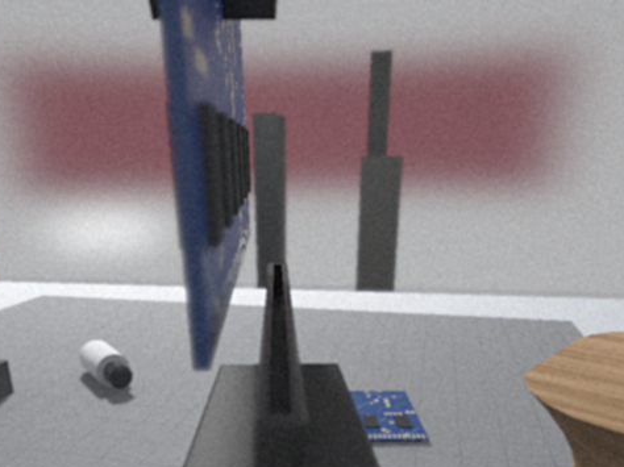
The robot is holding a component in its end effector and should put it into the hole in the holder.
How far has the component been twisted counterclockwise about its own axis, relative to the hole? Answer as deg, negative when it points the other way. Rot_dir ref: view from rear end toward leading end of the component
0
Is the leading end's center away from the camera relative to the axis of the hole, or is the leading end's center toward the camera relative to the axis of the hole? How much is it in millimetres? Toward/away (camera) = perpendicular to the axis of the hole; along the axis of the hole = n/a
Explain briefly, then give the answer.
Leading end at (234, 273), hole at (278, 303)
Gap along the axis ≈ 4.0 mm
Pushed straight in, it lands at (235, 298)
Its miss has a component of 6.6 px away from the camera
Scale that way ≈ 1.26 px/mm
Offset = 6.6 / 1.26 = 5.2 mm
=> 5.2 mm away
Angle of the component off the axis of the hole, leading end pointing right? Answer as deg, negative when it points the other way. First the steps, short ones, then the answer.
Leading end at (234, 273)
30 mm back along its center line: (221, 57)
If it were straight, that would be at (225, 59)
The difference has a component of 3.4 px left
At about 7.12 px/mm, that's 3.4 / 7.12 = 0.5 mm
Its rear end leans asin(0.5 / 30) = 1° that way, so its leading end points right
=> +1
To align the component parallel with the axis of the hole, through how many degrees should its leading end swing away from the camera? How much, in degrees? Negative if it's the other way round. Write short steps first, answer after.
If it were straight, the component would be seen about 81° from end-on
It's seen about 79° from end-on
Its rear end leans 81 - 79 = 2° toward the camera, so its leading end points away from the camera
=> -2
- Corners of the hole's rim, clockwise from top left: (273, 264), (282, 264), (291, 406), (268, 406)
